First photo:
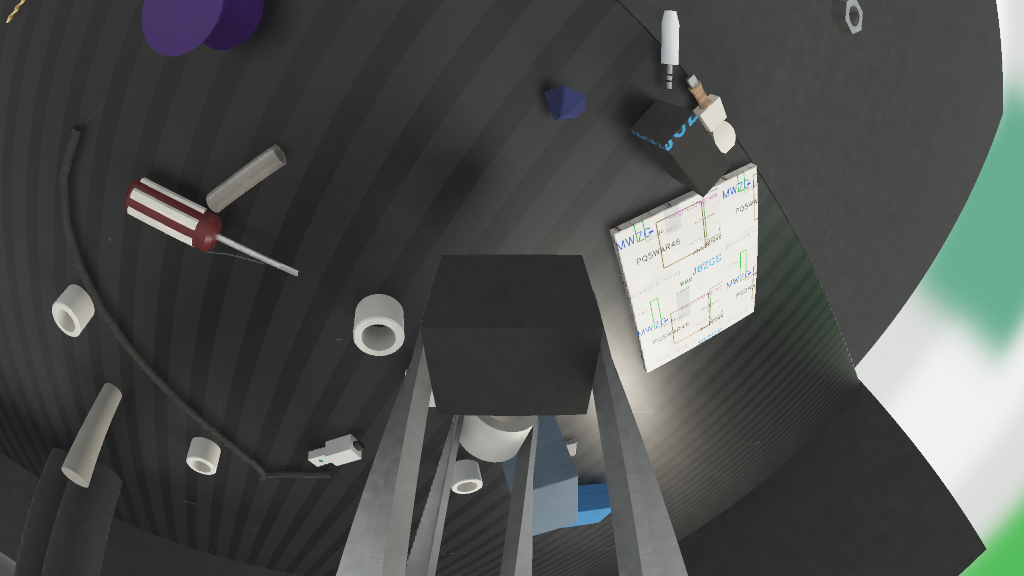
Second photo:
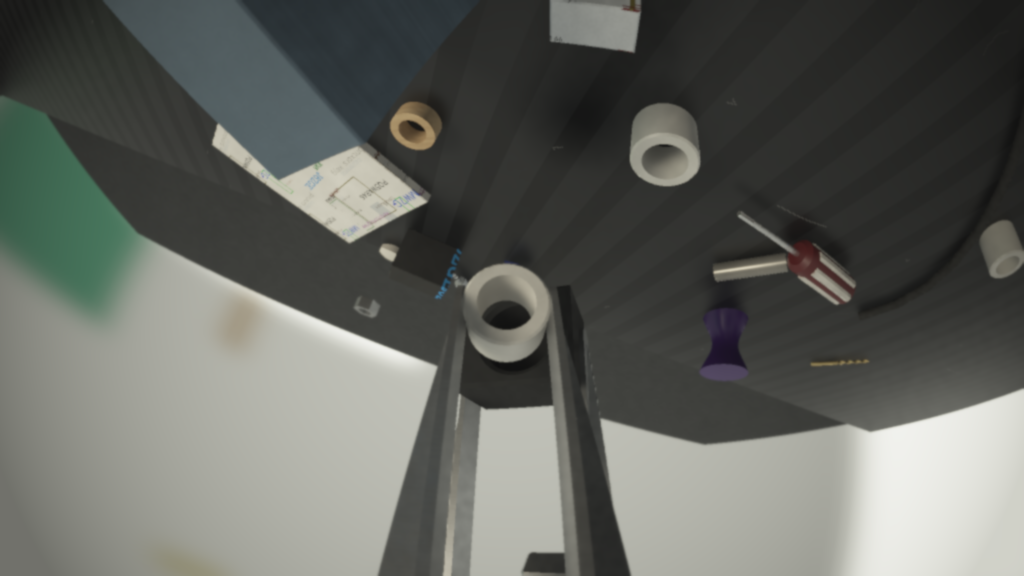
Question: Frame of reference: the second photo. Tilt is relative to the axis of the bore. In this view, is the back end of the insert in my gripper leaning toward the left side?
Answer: No
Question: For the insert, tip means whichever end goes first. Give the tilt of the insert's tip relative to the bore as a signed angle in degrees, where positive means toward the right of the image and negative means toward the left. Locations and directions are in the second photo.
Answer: -19°
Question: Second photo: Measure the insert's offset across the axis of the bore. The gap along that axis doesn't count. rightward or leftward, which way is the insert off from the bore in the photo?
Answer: rightward
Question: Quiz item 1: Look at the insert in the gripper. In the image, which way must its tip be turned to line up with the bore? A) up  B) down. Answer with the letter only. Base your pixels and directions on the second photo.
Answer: B
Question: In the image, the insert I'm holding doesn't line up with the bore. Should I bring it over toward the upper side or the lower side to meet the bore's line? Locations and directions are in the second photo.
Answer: upper
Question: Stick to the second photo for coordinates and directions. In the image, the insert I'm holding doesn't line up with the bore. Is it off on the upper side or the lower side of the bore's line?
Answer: lower
